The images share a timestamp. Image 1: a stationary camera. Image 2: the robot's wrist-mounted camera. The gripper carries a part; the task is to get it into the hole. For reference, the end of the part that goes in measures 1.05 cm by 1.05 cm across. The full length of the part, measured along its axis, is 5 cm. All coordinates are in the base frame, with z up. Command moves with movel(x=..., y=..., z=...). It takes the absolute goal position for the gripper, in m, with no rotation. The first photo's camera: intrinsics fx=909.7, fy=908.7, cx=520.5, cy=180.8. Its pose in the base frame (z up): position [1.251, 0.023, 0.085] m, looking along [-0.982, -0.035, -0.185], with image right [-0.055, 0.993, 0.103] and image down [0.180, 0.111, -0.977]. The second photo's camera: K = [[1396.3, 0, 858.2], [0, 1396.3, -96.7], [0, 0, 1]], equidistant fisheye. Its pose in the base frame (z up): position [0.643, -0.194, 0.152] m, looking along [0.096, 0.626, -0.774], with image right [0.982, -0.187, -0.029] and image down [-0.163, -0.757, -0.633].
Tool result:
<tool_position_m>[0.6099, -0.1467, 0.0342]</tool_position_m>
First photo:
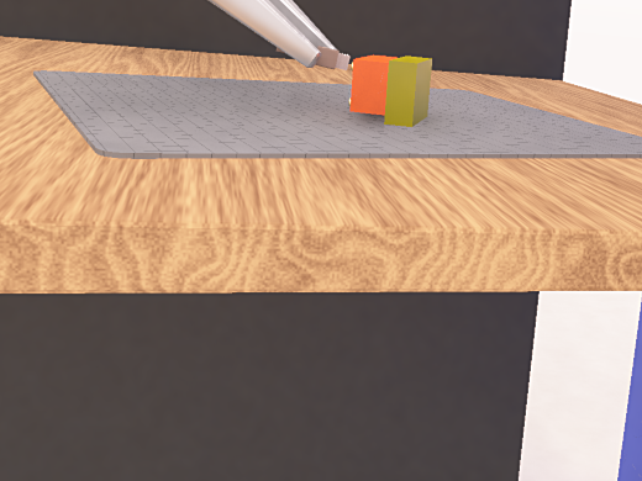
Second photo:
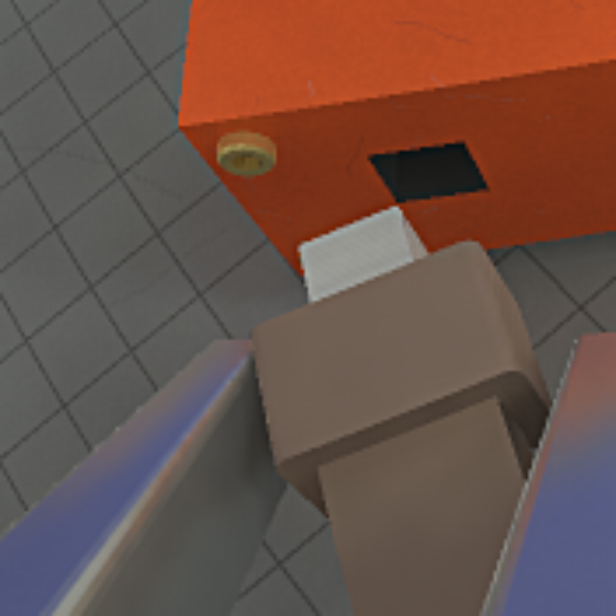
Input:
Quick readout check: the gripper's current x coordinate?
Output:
0.6099
